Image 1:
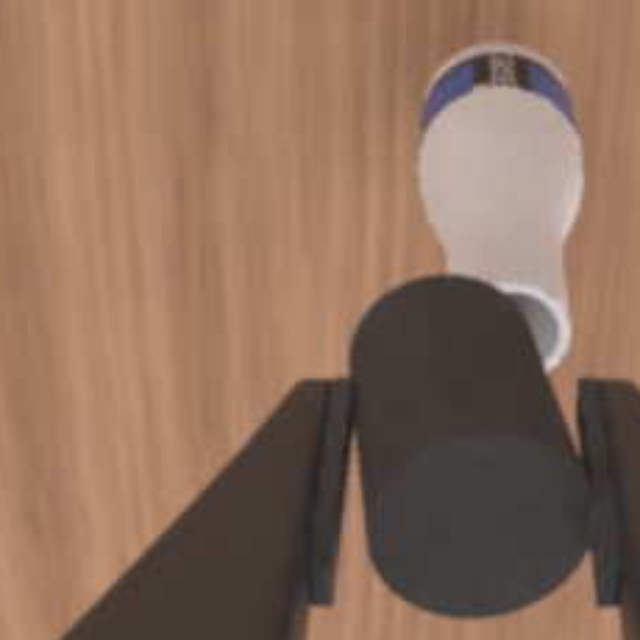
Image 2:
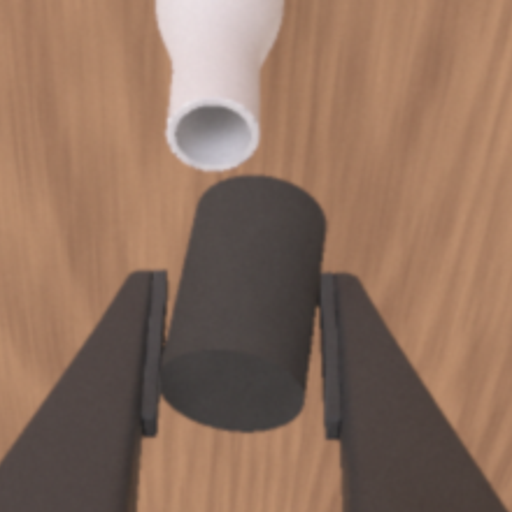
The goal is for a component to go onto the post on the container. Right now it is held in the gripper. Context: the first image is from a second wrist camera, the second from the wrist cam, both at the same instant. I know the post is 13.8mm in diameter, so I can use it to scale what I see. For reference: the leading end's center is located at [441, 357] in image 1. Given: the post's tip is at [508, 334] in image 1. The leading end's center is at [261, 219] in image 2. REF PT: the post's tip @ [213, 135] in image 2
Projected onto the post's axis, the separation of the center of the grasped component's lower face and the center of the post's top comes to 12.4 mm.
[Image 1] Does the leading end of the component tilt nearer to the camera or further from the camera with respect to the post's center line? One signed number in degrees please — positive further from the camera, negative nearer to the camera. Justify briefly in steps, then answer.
Leading end at [441, 357]
20 mm back along its center line: [466, 464]
If it were straight, that would be at [437, 485]
The difference has a component of 18.5 px nearer to the camera
At about 8.62 px/mm, that's 18.5 / 8.62 = 2.1 mm
Its rear end leans asin(2.1 / 20) = 6° that way, so its leading end points further from the camera
=> 6
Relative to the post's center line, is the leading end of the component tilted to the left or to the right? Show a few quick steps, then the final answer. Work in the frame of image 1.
Leading end at [441, 357]
20 mm back along its center line: [466, 464]
If it were straight, that would be at [437, 485]
The difference has a component of 29.6 px to the right
At about 11.41 px/mm, that's 29.6 / 11.41 = 2.6 mm
Its rear end leans asin(2.6 / 20) = 7° that way, so its leading end points to the left
=> Left
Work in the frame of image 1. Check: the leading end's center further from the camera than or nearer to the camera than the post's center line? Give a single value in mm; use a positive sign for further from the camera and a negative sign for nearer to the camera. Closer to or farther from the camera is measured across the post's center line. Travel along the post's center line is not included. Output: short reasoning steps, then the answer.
Image 1: leading end at [441, 357], post at [508, 334]
Image 2: leading end at [261, 219], post at [213, 135]
Let g be the gap along the axis, d the offset away from image 1's camera, and s the offset to the right in image 1
s ≈ -7.1 mm
In image 1 it looks 2.0 mm out along the axis: 0.56 g + 0.83 d + 0.04 s = 2.0
In image 2 it looks 11.6 mm out along the axis: 0.6 g - 0.8 d + 0.05 s = 11.6
Solving: g = 12.4 mm, d = -5.6 mm
=> -5.6
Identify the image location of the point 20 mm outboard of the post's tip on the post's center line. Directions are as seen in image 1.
[514, 447]
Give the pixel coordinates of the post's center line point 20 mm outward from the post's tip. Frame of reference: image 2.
[208, 225]
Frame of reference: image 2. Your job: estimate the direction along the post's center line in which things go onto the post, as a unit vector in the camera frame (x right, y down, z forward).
[0.03, -0.72, 0.70]
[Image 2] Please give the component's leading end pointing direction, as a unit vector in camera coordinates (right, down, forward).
[0.15, -0.78, 0.61]
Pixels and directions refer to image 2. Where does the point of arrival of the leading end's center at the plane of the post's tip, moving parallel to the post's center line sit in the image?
[261, 165]
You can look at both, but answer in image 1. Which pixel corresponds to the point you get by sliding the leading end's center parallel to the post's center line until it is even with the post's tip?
[443, 292]
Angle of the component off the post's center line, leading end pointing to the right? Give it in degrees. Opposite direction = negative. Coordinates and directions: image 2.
7
